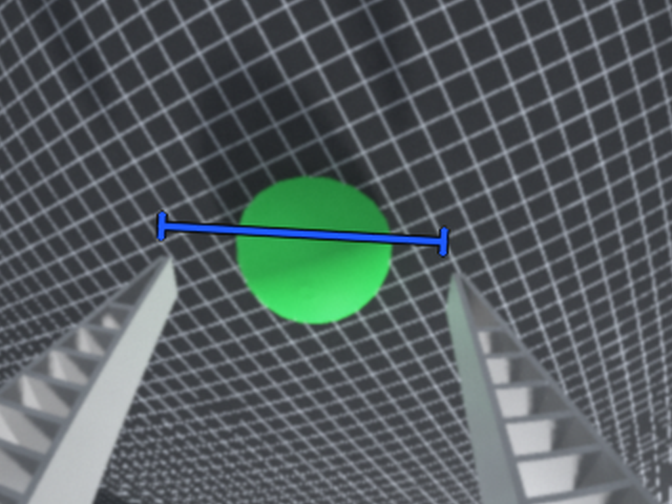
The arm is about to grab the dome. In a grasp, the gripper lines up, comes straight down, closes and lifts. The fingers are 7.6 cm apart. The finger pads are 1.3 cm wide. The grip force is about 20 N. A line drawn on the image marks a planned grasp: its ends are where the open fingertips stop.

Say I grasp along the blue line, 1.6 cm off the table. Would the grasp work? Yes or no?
No
